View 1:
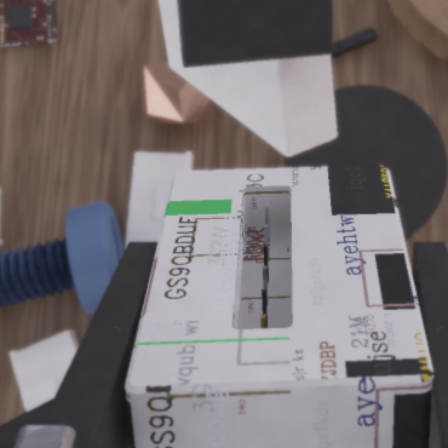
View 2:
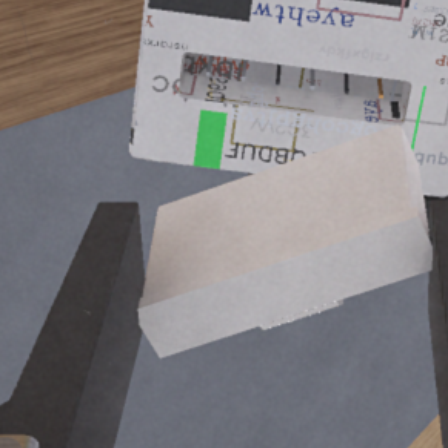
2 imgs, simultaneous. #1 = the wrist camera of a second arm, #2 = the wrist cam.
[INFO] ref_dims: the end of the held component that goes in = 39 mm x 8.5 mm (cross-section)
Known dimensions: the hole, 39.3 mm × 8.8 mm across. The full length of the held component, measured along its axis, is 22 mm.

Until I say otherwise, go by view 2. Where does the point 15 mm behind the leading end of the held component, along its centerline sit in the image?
(285, 254)
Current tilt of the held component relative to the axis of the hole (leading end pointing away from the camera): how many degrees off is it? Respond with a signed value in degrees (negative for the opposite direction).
-4.5
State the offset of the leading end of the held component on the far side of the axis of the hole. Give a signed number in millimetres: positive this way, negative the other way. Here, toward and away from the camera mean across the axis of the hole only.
2
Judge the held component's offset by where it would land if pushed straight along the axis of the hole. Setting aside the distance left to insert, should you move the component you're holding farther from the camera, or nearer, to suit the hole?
Nearer
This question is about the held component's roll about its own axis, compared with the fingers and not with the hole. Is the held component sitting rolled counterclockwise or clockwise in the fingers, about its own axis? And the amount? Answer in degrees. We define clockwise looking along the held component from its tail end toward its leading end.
21.0 degrees counterclockwise
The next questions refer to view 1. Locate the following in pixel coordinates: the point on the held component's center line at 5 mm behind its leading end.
(241, 69)
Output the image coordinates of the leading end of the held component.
(245, 99)
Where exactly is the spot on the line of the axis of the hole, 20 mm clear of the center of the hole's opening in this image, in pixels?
(261, 139)
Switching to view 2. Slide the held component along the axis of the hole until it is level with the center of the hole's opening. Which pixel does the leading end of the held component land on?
(291, 100)
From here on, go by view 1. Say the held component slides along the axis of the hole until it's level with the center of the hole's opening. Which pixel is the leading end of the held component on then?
(251, 247)
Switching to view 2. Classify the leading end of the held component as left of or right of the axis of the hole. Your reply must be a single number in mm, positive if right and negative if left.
-1
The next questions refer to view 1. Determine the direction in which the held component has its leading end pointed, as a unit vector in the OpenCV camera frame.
[0.07, 0.92, 0.39]
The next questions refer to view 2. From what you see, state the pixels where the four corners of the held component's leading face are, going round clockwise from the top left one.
(156, 206), (400, 122), (420, 166), (180, 247)
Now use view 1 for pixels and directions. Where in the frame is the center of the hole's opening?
(264, 248)
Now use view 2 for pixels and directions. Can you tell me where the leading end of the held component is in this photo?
(287, 186)
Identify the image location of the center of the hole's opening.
(294, 89)
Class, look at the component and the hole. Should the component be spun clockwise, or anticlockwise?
clockwise
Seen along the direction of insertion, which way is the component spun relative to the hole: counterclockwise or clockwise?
It's spun counterclockwise.
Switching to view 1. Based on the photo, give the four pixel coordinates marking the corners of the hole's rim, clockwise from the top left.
(243, 186), (291, 185), (292, 327), (231, 329)
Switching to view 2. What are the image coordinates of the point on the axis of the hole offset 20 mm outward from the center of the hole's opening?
(292, 150)
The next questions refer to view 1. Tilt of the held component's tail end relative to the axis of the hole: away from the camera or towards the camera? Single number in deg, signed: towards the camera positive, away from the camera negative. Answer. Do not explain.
1.2
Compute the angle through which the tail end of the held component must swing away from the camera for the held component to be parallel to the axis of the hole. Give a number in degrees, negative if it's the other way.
1.2
